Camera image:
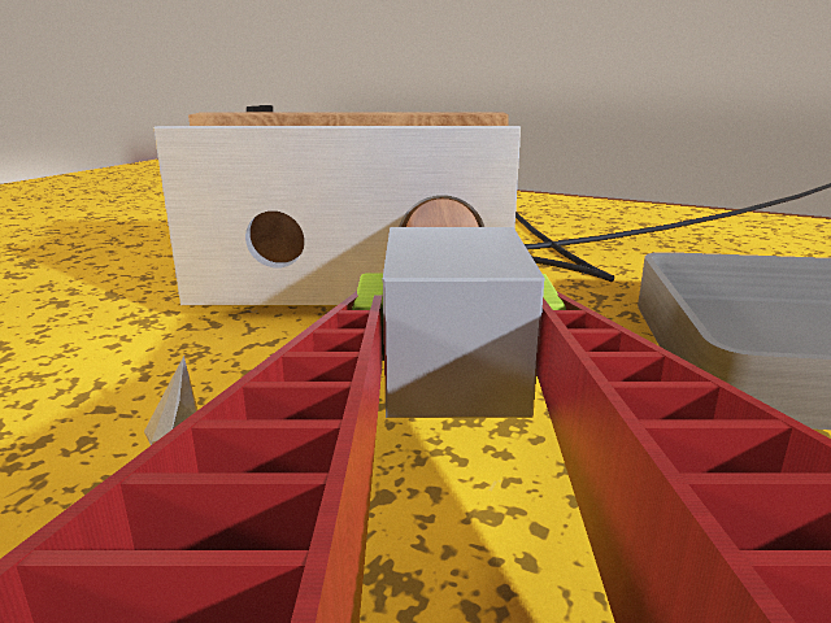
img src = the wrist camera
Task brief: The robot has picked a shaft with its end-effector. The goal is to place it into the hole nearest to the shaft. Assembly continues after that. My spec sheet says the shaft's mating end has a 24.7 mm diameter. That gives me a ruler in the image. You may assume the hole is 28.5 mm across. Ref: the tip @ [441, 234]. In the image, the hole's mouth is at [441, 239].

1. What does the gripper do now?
Shift the shaft 2.0 mm farther from the camera. Then push it straight in.

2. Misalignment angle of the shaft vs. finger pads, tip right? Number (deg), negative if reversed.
-0.2
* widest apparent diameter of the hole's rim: 84 px
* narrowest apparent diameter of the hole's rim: 81 px
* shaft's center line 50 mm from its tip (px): [450, 282]
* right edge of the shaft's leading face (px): [472, 229]
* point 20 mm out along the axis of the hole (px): [444, 257]
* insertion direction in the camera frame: [0.00, -0.37, 0.93]
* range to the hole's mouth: 21.1 cm
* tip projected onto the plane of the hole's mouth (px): [441, 234]
